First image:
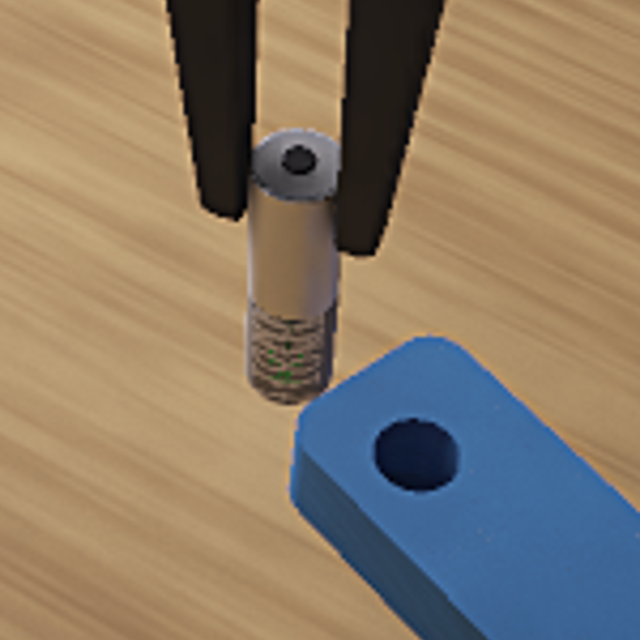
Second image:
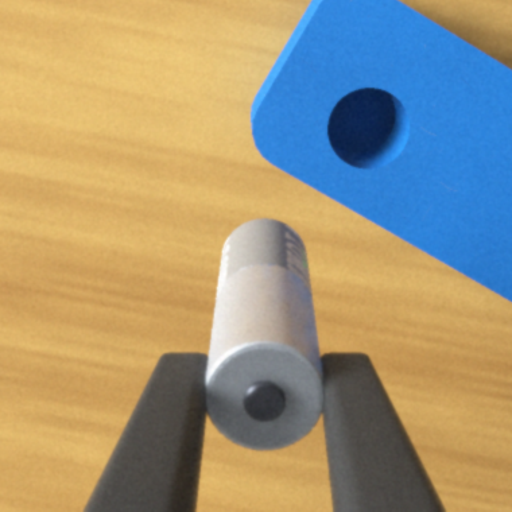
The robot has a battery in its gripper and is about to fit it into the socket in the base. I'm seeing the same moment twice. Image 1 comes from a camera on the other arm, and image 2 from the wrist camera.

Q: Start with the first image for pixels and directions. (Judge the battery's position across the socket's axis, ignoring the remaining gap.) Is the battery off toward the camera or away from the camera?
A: toward the camera
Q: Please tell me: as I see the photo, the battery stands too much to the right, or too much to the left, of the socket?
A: Too much to the left
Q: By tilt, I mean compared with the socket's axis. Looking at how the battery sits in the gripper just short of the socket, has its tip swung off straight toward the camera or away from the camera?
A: Its tip has swung 2° away from the camera.
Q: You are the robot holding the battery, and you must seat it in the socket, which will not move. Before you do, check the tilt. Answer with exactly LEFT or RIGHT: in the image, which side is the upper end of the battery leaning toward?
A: LEFT
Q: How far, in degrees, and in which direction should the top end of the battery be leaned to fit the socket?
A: 2° to the right
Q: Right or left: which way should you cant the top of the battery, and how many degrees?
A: Right, 2 degrees
